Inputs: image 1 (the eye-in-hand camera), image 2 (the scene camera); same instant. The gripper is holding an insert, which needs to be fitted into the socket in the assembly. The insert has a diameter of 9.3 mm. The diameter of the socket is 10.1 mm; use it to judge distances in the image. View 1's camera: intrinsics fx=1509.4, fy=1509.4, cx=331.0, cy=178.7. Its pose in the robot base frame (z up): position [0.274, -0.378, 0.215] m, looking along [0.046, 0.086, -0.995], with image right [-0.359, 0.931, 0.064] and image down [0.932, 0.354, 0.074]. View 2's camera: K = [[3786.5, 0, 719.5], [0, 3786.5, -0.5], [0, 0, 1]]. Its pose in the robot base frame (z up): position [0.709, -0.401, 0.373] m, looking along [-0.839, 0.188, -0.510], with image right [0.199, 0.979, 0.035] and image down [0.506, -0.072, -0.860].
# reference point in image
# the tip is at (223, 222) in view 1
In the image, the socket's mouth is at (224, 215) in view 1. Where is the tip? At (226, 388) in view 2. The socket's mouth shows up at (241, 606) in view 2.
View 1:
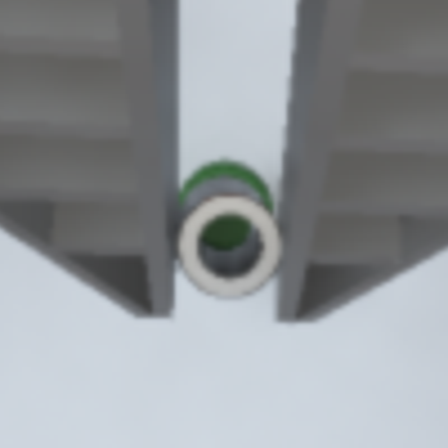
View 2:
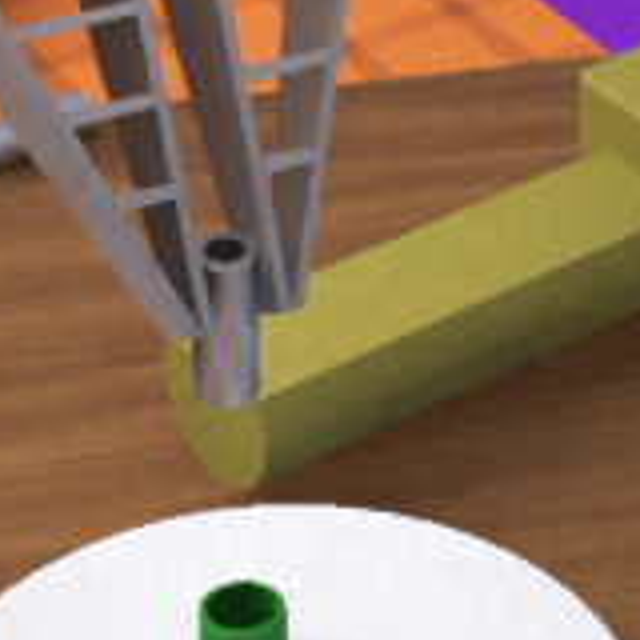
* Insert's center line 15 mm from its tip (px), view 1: (227, 237)
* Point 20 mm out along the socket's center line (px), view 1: (223, 232)
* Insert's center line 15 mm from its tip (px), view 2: (225, 296)
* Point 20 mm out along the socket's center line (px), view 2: (237, 494)
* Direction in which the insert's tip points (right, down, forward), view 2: [-0.06, 0.87, 0.48]
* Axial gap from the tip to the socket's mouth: 0.0361 m
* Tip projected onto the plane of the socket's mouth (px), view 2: (234, 595)
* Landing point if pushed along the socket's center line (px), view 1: (225, 193)

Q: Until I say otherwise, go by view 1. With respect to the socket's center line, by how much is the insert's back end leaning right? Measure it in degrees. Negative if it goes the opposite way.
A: 2

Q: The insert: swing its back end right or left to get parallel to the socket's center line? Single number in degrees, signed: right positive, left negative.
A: -2

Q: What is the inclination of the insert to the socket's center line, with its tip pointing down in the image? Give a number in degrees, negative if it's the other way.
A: 1

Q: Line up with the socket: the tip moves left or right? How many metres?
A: Left, 0.0002 m

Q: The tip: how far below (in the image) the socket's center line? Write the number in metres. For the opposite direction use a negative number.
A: -0.0028

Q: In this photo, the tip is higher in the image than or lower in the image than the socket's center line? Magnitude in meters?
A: Higher, 0.0028 m
